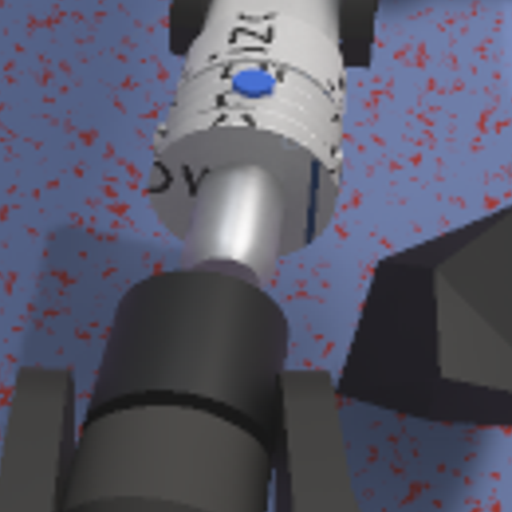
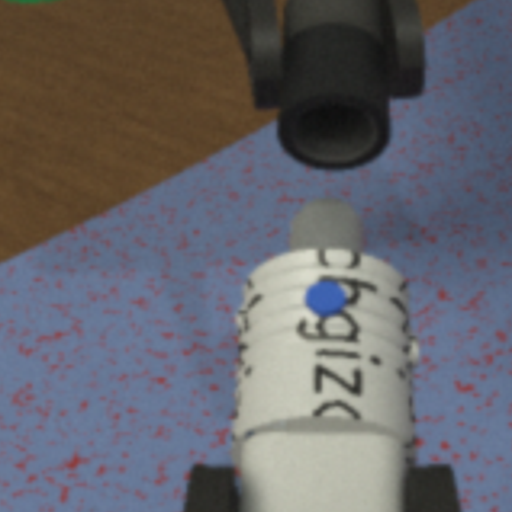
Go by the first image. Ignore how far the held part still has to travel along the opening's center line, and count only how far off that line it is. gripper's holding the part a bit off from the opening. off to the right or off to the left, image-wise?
to the right

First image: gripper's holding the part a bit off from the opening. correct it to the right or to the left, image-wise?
to the left

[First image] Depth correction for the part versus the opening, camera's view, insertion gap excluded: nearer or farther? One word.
nearer

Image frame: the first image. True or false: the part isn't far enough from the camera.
False
